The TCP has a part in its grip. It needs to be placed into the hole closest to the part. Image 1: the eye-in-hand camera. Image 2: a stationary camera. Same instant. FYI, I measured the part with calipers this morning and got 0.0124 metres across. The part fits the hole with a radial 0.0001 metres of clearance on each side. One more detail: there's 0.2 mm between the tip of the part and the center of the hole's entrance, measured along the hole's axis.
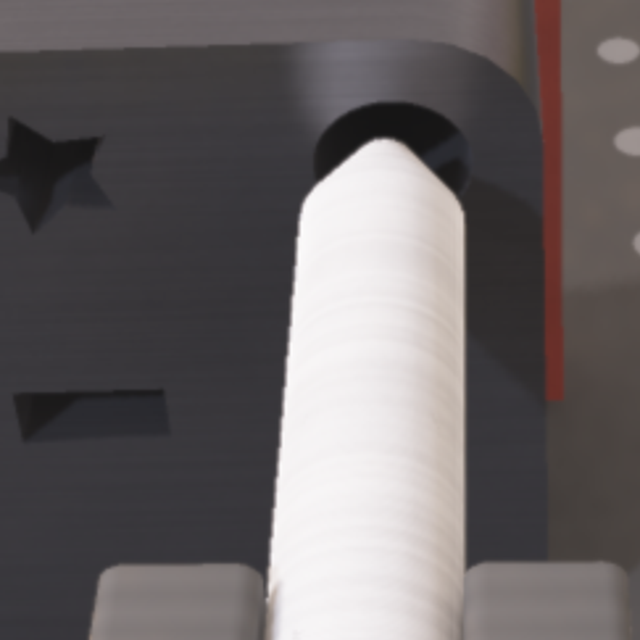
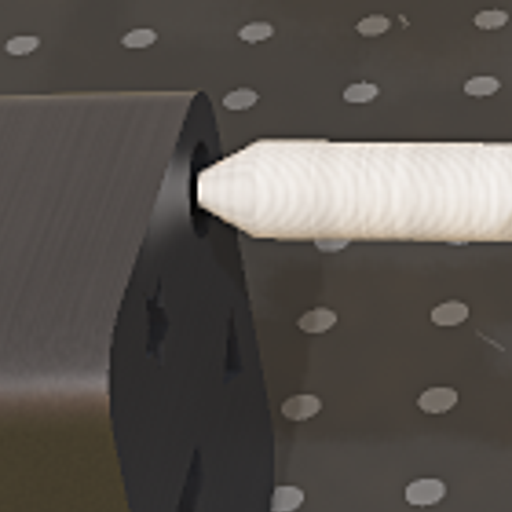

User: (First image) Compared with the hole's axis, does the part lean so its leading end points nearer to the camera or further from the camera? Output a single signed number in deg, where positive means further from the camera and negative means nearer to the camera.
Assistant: -2

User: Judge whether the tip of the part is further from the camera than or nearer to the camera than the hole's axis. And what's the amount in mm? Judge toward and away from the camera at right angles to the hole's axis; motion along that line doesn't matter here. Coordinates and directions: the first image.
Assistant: nearer, 0.5 mm

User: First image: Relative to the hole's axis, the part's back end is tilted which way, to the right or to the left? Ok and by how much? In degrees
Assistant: 0 deg
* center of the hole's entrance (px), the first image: (393, 165)
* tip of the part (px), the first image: (385, 161)
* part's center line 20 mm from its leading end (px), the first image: (377, 344)
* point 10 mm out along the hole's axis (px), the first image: (390, 248)
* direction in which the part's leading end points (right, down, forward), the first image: [0.00, -0.63, 0.77]
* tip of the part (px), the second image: (201, 188)
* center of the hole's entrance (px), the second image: (201, 189)
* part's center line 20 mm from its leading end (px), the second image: (357, 190)
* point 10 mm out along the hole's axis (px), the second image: (278, 187)
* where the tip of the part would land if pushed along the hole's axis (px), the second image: (199, 188)
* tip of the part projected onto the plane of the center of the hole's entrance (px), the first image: (385, 159)
